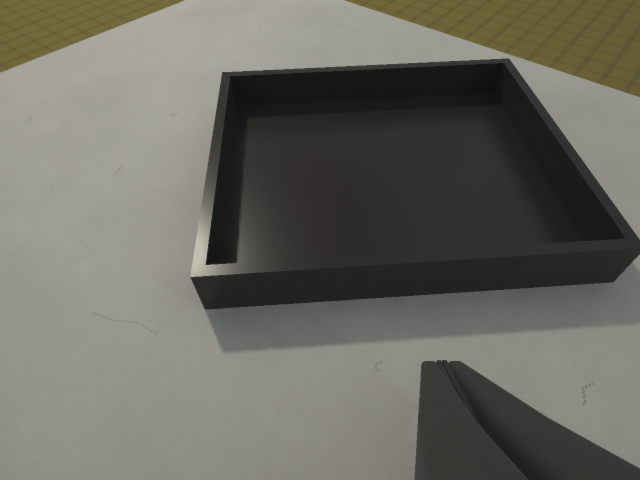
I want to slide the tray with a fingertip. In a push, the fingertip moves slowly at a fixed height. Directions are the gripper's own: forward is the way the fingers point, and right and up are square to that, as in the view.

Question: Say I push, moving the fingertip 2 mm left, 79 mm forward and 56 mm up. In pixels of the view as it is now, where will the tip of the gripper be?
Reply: [391, 149]

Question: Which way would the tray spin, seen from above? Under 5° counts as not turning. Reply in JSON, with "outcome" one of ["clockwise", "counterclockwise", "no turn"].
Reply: {"outcome": "no turn"}
